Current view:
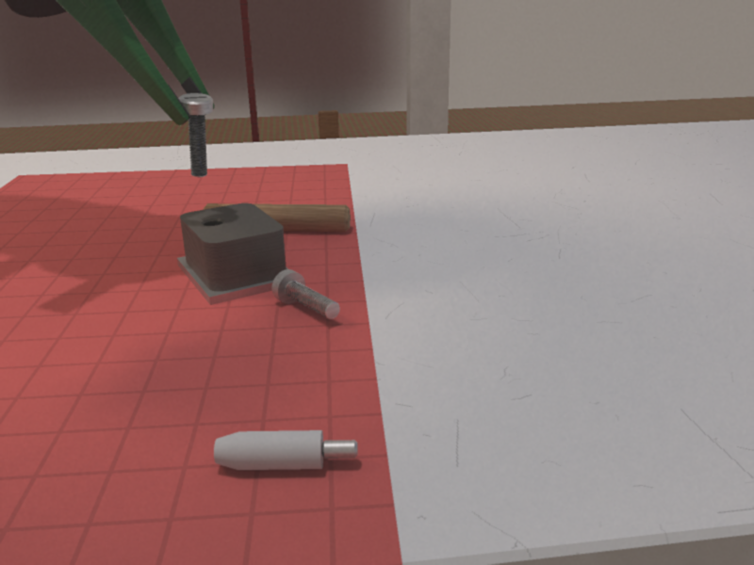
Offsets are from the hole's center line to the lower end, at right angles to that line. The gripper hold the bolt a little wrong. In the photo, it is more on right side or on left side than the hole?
Left side
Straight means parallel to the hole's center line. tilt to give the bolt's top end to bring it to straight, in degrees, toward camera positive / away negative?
-7°
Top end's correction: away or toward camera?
away
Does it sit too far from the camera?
Yes.
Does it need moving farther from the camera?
No.
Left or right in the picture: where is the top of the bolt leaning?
Right
